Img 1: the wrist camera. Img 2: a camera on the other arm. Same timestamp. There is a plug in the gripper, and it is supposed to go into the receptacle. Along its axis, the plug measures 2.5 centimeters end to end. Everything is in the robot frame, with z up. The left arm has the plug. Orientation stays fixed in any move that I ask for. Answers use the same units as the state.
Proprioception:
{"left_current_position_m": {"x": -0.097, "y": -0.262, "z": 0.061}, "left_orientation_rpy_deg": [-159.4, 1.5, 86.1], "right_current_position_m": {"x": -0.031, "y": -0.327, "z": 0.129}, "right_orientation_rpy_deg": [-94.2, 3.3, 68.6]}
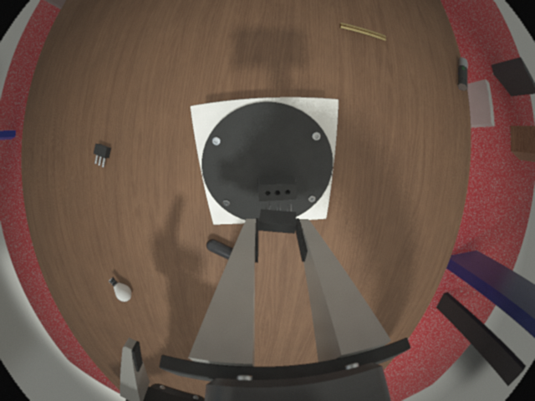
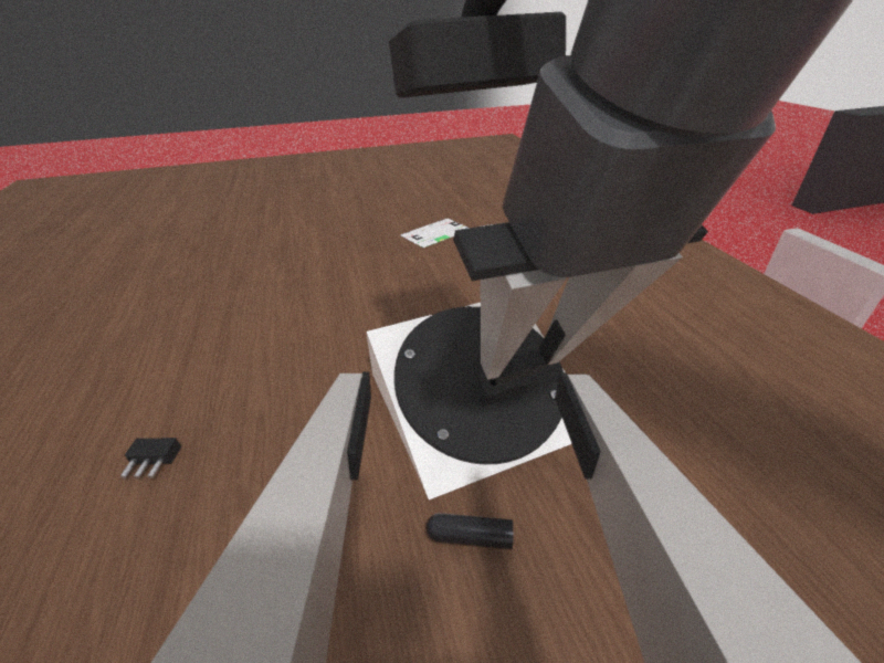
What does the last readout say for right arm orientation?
[-94.2, 3.3, 68.6]

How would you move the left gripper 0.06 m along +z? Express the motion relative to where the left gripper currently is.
{"x": 0.000, "y": 0.000, "z": 0.060}
